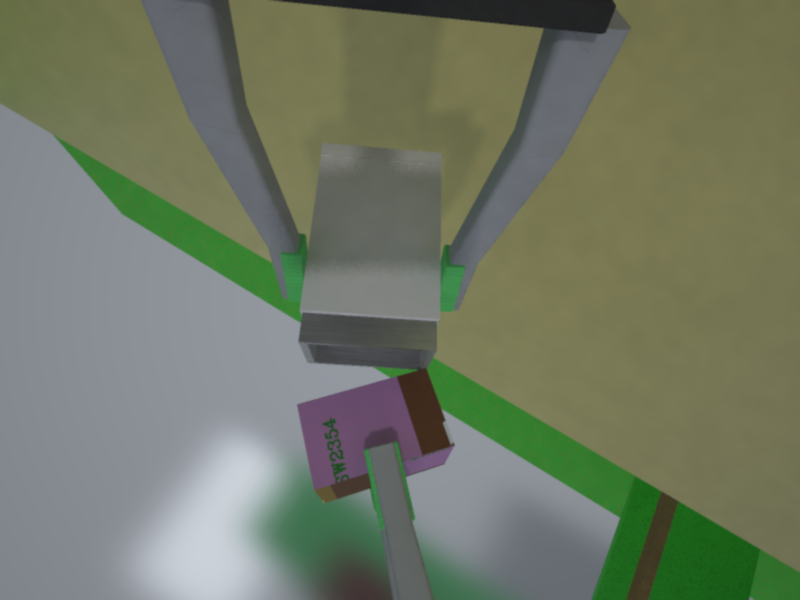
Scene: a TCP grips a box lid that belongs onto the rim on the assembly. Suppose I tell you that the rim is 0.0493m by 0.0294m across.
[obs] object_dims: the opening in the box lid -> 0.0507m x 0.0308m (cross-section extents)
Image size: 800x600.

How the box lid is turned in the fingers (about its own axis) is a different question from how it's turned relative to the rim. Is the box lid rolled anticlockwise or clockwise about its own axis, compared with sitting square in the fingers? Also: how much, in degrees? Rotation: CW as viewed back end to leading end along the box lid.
1° clockwise
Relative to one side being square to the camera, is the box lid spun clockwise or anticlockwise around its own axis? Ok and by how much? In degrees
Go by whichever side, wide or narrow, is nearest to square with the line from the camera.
3° clockwise
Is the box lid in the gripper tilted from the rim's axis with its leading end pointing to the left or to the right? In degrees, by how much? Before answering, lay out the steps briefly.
Leading end at x=364, y=399
20 mm back along its center line: x=377, y=445
If it were straight, that would be at x=361, y=448
The difference has a component of 16.1 px to the right
At about 2.46 px/mm, that's 16.1 / 2.46 = 6.5 mm
Its back end leans asin(6.5 / 20) = 19° that way, so its leading end points to the left
Final answer: 19° left
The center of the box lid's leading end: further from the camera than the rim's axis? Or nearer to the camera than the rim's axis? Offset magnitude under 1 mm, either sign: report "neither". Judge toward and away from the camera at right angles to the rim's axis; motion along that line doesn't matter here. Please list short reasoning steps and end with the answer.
Leading end at x=364, y=399, rim at x=367, y=357
Gap along the axis ≈ 11.7 mm
Pushed straight on, it lands at x=366, y=372
Its miss has a component of 15.1 px further from the camera
Scale that way ≈ 0.61 px/mm
Offset = 15.1 / 0.61 = 24.8 mm
Final answer: Further
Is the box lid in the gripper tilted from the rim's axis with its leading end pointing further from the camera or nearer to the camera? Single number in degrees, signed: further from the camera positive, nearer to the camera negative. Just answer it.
10
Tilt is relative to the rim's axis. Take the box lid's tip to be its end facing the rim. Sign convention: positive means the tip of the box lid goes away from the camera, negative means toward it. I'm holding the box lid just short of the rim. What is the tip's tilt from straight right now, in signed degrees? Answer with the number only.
10
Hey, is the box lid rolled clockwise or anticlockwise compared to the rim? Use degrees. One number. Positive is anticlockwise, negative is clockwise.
1
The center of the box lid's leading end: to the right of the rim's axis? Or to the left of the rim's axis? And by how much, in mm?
0.0 mm
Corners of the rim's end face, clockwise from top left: x=298, y=341, x=436, y=350, x=426, y=370, x=307, y=363
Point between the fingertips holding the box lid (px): x=377, y=445
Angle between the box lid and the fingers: 15°
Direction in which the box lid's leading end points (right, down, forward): [-0.30, -0.82, 0.49]
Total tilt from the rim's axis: 21°
